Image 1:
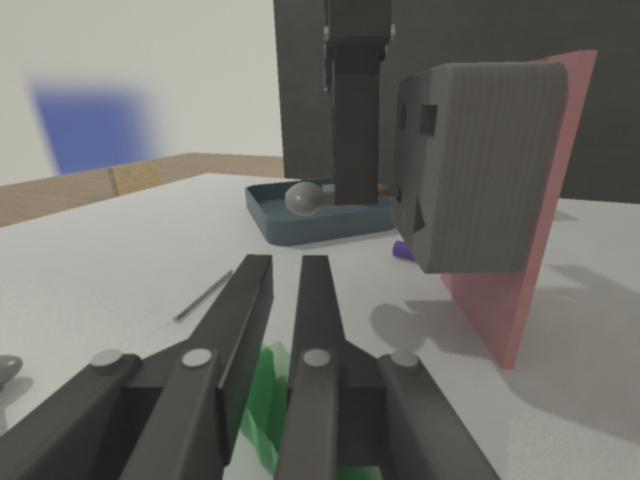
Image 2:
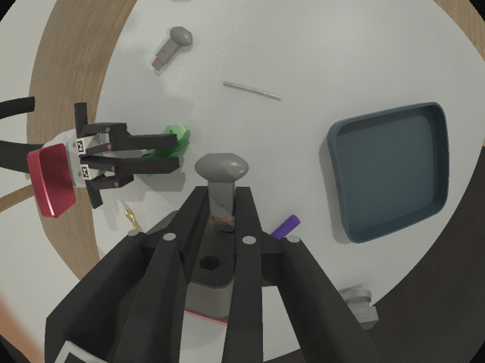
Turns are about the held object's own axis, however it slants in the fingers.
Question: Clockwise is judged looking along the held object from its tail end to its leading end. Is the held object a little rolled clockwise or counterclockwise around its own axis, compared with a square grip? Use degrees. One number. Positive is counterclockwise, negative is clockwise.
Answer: -13
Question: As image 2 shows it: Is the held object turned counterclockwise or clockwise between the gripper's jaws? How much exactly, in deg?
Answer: 13° clockwise
